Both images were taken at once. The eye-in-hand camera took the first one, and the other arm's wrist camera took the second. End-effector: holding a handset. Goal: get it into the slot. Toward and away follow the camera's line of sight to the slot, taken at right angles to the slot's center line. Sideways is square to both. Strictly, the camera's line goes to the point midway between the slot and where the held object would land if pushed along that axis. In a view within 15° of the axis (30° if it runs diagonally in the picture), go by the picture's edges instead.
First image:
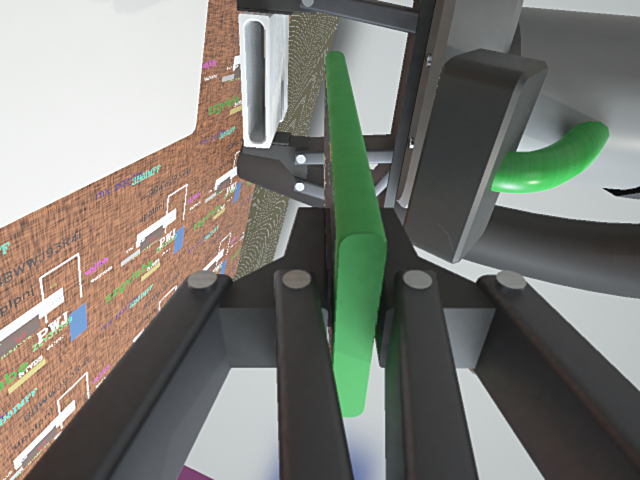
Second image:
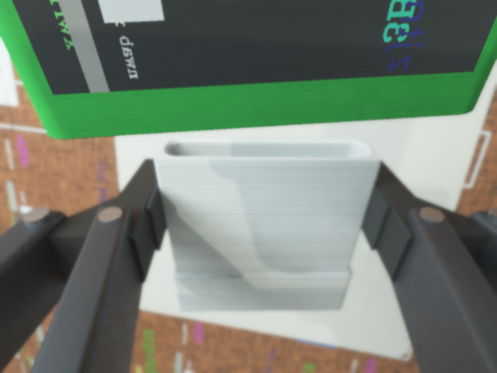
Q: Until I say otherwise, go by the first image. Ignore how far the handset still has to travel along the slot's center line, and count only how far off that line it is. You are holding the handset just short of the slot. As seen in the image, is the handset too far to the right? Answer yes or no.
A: Yes
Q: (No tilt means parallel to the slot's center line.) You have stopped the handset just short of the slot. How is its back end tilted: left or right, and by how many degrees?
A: Right, 4°
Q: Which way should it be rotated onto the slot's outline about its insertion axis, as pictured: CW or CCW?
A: CW
